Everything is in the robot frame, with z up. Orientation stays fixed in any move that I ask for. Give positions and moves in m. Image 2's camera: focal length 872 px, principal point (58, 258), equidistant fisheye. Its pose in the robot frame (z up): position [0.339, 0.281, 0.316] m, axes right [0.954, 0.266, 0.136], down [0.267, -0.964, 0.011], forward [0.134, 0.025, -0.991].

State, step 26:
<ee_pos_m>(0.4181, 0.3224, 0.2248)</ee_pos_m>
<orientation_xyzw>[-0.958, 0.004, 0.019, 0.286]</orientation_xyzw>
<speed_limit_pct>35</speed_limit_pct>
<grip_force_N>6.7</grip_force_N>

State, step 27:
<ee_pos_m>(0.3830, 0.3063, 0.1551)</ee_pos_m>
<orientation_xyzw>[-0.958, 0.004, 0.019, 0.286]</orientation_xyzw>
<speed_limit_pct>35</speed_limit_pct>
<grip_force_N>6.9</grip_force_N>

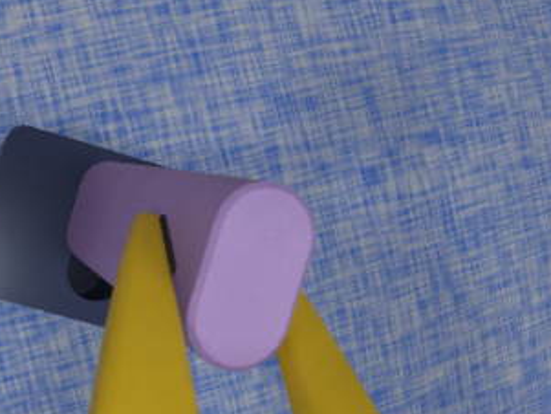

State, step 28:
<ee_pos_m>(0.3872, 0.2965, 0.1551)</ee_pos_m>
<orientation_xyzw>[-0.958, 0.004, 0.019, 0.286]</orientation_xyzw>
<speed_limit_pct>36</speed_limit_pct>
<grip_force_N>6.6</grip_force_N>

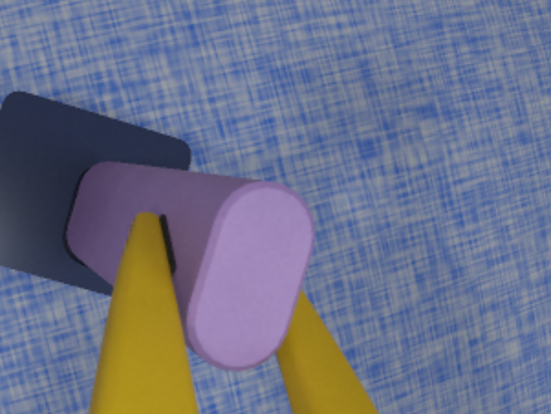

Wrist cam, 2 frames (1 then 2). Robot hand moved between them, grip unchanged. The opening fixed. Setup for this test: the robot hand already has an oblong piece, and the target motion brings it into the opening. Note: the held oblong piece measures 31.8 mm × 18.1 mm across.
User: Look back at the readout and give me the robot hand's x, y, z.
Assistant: (0.3872, 0.2965, 0.1551)
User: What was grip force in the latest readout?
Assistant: 6.6 N
